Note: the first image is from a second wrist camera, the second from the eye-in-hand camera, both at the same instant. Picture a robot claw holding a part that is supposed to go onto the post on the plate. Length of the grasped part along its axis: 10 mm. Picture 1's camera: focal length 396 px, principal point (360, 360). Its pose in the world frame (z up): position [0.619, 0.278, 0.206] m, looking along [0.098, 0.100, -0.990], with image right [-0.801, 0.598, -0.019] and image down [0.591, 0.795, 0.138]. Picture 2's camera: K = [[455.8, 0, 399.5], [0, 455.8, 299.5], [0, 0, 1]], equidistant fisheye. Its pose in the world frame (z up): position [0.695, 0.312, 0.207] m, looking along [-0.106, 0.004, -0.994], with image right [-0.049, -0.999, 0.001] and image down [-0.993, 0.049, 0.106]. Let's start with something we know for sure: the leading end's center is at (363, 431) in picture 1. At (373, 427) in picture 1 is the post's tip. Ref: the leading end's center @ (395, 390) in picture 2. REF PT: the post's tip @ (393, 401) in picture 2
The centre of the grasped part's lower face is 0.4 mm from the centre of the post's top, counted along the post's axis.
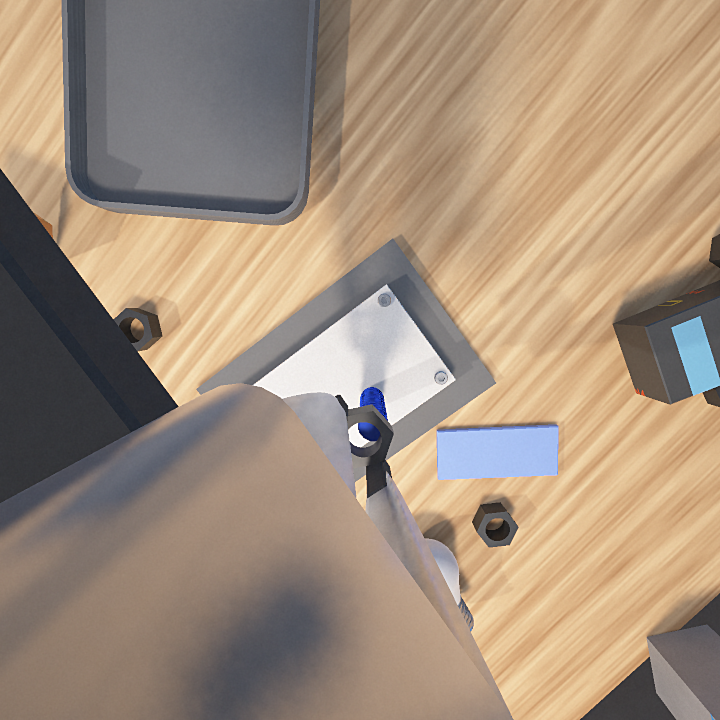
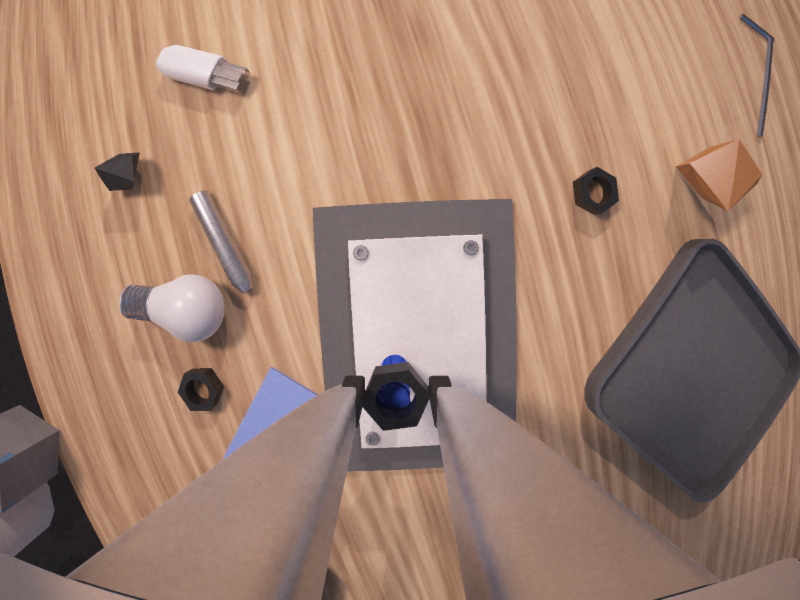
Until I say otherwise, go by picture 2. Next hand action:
Shift the part 1 mm left and 4 mm away from the camera. Then guide it straight on.
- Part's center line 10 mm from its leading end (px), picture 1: (363, 439)
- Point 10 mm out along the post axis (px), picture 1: (373, 435)
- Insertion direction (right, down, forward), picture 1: [0.02, -0.14, 0.99]
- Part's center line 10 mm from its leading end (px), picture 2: (395, 401)
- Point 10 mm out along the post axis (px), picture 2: (392, 411)
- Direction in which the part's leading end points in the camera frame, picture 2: [0.00, -0.13, 0.99]
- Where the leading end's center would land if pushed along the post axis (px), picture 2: (395, 390)
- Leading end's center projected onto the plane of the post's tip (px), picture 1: (363, 430)
